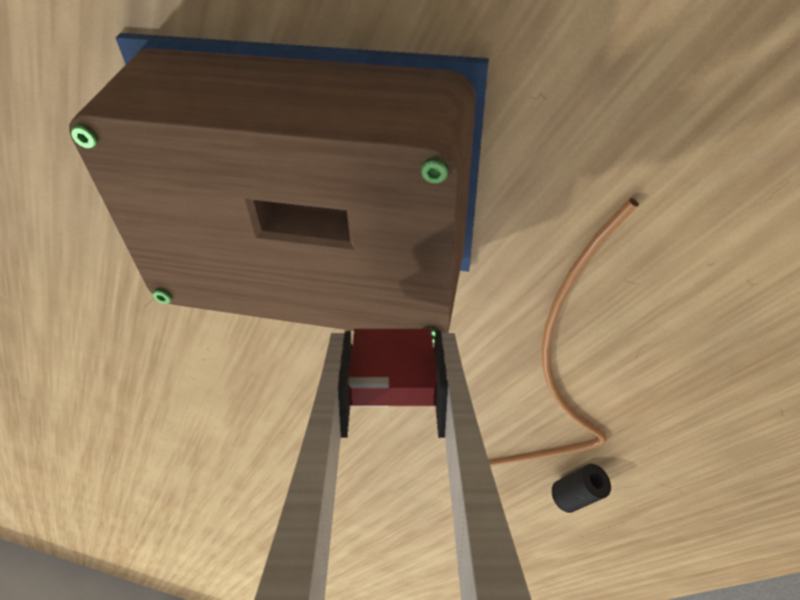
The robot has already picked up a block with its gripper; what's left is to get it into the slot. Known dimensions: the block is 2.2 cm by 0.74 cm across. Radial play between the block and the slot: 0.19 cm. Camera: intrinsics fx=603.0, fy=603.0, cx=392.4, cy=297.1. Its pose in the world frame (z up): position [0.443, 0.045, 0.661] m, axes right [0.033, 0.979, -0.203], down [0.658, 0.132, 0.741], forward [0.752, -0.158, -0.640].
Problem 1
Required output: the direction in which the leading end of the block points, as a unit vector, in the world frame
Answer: [0.31, -0.20, -0.93]

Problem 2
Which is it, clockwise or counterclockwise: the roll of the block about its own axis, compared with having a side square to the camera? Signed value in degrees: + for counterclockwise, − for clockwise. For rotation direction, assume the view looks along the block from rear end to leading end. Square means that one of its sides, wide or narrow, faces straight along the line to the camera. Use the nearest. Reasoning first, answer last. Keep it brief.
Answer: Across its leading end, its midline runs from [357, 337] to [428, 337]
Square to the camera, that would run from [357, 337] to [428, 337]
So it's rolled about 0°
Final answer: 0

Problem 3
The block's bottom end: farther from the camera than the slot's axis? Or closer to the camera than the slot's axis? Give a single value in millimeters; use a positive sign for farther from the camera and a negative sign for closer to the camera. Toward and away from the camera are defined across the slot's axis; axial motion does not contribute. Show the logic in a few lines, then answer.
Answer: Leading end at [392, 337], slot at [300, 224]
Gap along the axis ≈ 10.9 mm
Pushed straight in, it lands at [400, 308]
Its miss has a component of 46.8 px farther from the camera
Scale that way ≈ 2.33 px/mm
Offset = 46.8 / 2.33 = 20.1 mm
Final answer: +20.1

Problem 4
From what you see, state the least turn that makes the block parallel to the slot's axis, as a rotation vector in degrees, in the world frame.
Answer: [12, 18, 0]

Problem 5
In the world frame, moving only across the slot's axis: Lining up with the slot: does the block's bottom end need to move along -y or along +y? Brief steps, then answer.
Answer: Move right ≈ -34.1 mm, along [0.30, 0.95, 0.00]
Move farther from the camera ≈ -20.1 mm, along [0.95, -0.30, 0.00]
y: -34.1 × 0.95 + -20.1 × -0.3 = -26.4 mm
Final answer: -y

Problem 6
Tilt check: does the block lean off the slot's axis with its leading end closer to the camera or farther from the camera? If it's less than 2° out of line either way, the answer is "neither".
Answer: farther

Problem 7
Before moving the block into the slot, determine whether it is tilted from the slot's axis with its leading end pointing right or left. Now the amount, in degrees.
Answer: left, 6°
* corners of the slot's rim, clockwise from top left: [251, 203], [345, 213], [349, 245], [259, 234]
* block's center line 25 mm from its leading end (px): [392, 394]
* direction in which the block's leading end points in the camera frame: [0.00, -0.51, 0.86]
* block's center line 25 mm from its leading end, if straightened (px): [373, 413]
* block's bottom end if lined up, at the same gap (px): [288, 252]
